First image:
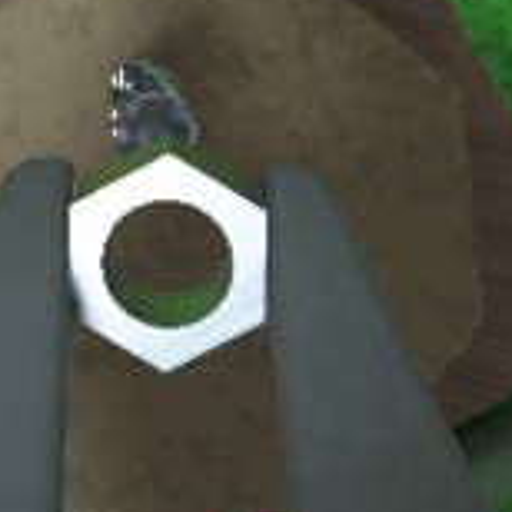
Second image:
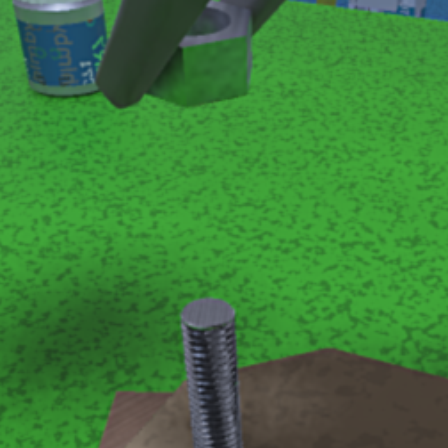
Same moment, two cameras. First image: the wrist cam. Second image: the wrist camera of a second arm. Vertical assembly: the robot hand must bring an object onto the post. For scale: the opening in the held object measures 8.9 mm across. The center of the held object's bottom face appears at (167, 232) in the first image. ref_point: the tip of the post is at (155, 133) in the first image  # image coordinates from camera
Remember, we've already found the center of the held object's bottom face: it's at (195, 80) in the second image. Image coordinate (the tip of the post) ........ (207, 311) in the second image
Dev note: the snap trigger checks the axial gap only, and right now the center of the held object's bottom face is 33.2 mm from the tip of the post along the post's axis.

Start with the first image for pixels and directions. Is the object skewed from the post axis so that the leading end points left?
No
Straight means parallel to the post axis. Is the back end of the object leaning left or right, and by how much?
Left, 4°
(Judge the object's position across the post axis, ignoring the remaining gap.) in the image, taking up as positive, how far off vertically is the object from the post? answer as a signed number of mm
-1 mm
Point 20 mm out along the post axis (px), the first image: (168, 174)
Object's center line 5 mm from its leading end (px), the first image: (167, 255)
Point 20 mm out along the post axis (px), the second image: (197, 181)
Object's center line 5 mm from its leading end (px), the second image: (192, 36)
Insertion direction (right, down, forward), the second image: [-0.01, 0.77, 0.64]
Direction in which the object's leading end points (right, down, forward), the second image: [-0.02, 0.71, 0.70]
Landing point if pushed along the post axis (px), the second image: (212, 317)
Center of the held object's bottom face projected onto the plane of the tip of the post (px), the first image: (147, 148)
